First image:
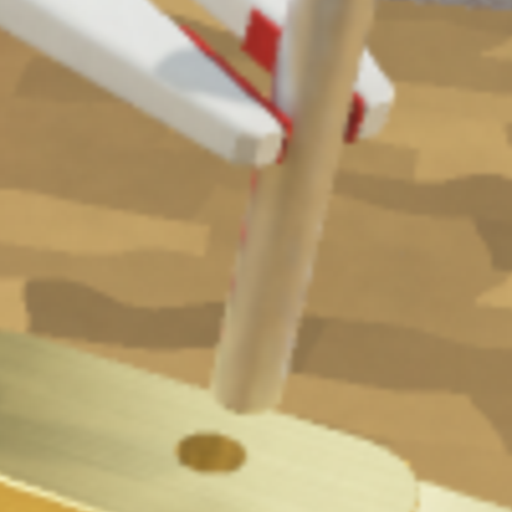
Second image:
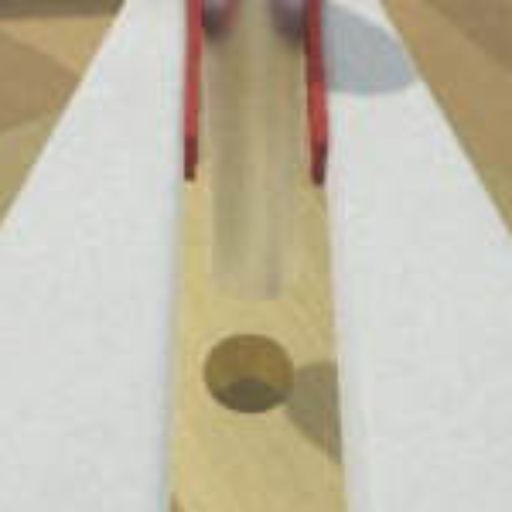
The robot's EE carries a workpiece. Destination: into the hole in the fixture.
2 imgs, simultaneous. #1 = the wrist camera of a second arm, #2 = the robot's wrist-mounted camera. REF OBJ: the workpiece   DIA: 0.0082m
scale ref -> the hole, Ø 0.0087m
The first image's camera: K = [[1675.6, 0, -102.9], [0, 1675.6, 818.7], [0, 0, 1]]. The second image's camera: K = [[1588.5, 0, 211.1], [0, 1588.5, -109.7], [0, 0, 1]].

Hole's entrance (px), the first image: (211, 453)
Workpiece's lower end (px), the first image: (244, 398)
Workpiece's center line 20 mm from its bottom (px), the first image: (279, 237)
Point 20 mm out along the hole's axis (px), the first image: (235, 305)
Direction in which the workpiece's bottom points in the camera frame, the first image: [-0.04, 0.68, 0.73]
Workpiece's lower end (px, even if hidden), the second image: (253, 270)
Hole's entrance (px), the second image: (249, 372)
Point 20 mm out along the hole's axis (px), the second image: (258, 242)
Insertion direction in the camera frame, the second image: [-0.02, 0.76, 0.65]
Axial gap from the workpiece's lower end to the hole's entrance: 10.2 mm
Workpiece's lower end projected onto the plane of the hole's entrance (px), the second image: (249, 334)
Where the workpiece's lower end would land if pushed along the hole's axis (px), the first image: (231, 471)
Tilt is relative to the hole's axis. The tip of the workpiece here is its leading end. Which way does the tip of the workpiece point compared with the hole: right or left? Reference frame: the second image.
Right
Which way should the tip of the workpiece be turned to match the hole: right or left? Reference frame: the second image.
Left
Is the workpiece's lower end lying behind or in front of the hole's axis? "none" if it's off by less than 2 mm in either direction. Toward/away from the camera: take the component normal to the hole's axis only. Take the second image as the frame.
Behind
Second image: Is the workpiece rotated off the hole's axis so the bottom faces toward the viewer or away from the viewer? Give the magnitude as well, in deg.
0.5 degrees toward
